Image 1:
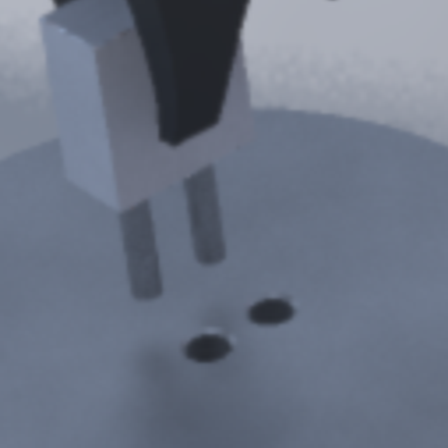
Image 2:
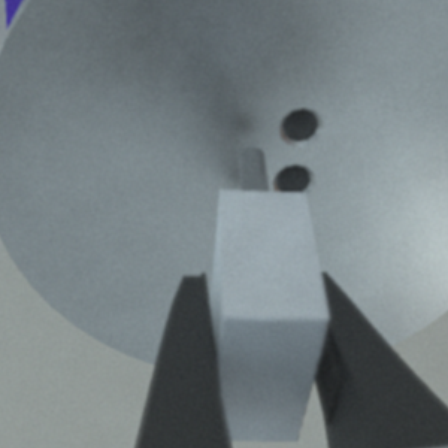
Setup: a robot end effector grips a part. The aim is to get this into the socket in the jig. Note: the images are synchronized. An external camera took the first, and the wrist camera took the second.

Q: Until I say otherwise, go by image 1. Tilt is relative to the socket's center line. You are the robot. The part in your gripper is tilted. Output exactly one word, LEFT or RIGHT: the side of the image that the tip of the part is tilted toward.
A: RIGHT
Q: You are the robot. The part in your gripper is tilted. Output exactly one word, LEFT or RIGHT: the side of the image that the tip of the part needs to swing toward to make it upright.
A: LEFT
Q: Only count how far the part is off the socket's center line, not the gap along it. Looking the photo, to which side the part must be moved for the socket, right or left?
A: Right
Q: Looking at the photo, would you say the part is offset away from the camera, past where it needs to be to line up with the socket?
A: Yes
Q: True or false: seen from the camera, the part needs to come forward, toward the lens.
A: True
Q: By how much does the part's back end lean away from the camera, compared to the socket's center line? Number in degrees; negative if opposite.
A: 2
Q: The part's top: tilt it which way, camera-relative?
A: Toward the camera.
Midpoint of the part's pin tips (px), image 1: (179, 273)
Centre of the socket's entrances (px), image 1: (239, 326)
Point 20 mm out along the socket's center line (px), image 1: (227, 216)
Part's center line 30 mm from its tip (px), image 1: (152, 102)
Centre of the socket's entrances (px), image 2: (297, 155)
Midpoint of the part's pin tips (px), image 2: (249, 186)
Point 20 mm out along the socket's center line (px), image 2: (316, 217)
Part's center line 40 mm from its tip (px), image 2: (261, 345)
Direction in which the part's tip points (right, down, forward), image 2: [0.09, -0.46, 0.88]
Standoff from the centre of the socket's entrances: 6 mm
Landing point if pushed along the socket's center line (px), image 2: (246, 168)
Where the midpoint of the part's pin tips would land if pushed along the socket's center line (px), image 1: (183, 306)
